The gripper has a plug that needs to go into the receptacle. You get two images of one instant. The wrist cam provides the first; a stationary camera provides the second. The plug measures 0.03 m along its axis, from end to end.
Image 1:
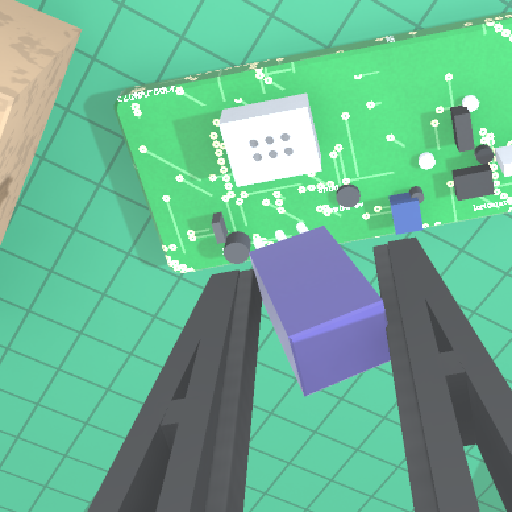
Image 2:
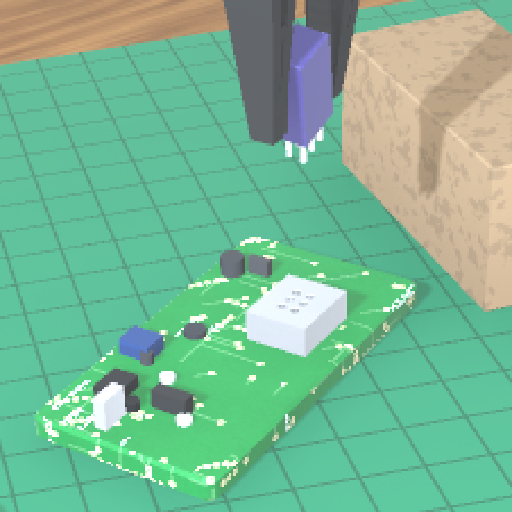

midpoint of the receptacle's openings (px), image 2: [296, 301]
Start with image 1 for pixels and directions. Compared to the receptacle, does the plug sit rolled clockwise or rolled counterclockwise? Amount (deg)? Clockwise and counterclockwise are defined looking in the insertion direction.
0.0°
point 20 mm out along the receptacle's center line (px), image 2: [295, 227]
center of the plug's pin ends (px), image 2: [304, 147]
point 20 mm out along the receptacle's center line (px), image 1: [266, 197]
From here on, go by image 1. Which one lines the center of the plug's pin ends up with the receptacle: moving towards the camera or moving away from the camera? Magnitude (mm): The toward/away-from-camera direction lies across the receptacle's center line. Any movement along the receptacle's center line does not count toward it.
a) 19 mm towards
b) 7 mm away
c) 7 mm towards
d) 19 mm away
b
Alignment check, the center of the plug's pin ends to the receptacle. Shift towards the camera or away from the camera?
away
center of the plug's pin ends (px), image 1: [281, 243]
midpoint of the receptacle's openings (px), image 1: [271, 147]
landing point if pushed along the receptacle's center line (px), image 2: [305, 316]
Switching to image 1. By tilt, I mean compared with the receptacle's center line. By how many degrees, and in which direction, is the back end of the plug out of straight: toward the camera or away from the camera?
12.7°, toward the camera
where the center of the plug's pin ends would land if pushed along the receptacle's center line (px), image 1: [287, 121]
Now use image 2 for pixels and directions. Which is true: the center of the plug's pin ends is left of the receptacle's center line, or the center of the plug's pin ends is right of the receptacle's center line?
right
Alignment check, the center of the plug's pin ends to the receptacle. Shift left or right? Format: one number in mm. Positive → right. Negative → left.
-2
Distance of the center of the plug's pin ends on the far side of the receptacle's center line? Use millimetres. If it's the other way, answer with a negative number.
-7
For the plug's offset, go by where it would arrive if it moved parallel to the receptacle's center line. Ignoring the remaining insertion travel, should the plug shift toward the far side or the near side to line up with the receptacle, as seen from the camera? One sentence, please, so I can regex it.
It should shift toward the far side.
